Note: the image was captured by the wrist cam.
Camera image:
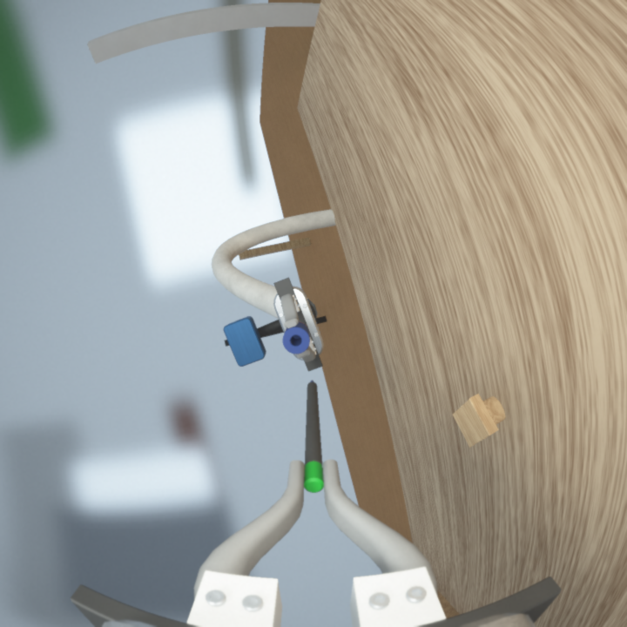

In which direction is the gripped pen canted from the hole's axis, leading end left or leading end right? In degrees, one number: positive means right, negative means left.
1.4
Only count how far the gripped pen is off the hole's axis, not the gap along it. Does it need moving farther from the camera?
No.
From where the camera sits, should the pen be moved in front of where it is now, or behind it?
in front
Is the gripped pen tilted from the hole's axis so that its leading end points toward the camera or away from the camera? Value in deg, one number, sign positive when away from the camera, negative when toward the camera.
1.5
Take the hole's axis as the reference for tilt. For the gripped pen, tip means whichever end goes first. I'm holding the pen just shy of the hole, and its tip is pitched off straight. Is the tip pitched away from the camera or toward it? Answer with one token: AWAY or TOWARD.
AWAY
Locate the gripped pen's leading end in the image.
(312, 379)
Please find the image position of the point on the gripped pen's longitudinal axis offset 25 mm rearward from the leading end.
(312, 390)
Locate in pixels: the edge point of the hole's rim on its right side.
(301, 340)
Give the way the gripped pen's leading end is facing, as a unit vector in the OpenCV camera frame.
[0.00, -0.05, 1.00]
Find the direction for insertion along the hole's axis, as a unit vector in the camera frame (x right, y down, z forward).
[-0.03, -0.08, 1.00]
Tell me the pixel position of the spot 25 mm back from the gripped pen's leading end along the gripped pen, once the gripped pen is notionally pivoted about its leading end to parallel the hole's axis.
(313, 390)
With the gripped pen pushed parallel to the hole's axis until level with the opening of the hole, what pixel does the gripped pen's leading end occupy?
(311, 378)
